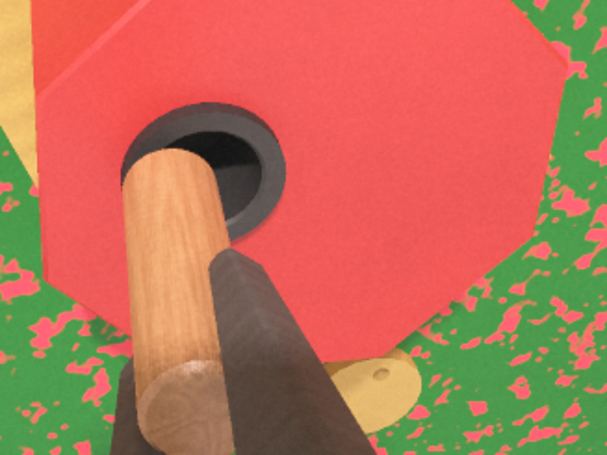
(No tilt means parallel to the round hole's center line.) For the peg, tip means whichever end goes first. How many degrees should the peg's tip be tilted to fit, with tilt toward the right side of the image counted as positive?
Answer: -3°
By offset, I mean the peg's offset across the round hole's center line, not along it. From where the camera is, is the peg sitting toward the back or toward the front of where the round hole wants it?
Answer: front
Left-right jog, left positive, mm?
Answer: -5.1 mm
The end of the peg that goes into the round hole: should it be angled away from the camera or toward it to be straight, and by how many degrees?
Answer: Toward the camera, 6°
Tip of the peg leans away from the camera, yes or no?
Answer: Yes
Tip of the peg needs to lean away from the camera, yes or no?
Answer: No
